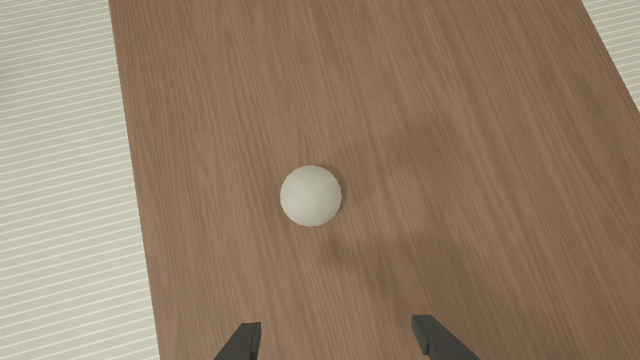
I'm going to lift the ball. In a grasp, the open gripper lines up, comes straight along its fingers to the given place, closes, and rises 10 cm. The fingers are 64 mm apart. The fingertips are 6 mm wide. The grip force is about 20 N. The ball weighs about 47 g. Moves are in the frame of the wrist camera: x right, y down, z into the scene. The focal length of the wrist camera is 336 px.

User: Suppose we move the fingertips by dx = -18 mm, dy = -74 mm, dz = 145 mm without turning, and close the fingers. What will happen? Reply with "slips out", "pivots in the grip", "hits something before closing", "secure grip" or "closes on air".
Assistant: slips out

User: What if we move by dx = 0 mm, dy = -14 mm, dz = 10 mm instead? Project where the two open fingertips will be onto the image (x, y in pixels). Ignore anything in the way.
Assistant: (265, 286) and (405, 280)

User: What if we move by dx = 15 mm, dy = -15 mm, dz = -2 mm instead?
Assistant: (297, 294) and (448, 287)
